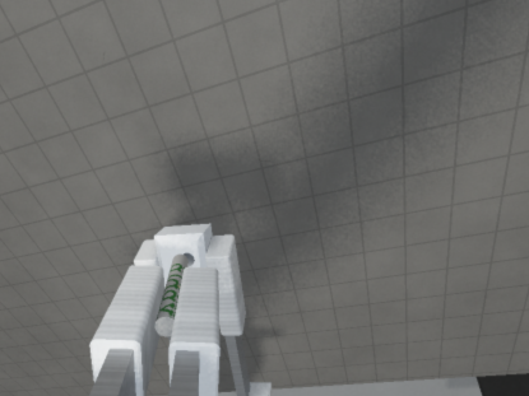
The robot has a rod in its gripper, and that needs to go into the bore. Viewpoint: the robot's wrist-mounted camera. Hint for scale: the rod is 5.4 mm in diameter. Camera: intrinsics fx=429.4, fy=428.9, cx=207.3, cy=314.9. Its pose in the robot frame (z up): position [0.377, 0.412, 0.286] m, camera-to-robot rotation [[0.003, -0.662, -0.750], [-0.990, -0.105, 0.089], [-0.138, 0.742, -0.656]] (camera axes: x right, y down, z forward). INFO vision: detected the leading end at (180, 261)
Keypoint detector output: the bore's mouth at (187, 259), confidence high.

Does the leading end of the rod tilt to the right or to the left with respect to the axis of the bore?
Left

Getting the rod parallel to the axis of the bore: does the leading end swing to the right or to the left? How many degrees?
Right, 11 degrees

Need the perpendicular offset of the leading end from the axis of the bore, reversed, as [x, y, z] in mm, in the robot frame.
[-6.8, 3.1, 2.4]

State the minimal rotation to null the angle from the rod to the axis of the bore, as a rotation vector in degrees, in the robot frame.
[-10, 0, 4]

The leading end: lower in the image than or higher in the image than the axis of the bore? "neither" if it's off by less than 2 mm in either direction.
Higher

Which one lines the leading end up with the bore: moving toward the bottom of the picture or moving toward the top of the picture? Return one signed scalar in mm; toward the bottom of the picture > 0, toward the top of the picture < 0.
7.0

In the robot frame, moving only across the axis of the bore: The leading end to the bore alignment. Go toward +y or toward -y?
+y

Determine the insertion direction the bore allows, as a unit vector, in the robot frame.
[-0.37, -0.09, -0.92]

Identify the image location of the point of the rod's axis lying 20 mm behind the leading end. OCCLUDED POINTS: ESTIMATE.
(175, 284)

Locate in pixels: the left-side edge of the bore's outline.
(180, 259)

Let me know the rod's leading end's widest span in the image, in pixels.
16 px

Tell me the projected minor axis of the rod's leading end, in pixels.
15 px

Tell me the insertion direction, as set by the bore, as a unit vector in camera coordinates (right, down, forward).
[0.21, -0.43, 0.88]

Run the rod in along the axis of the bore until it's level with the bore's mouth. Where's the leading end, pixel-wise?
(196, 242)

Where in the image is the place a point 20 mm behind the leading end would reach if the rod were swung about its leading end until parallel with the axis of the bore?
(162, 283)
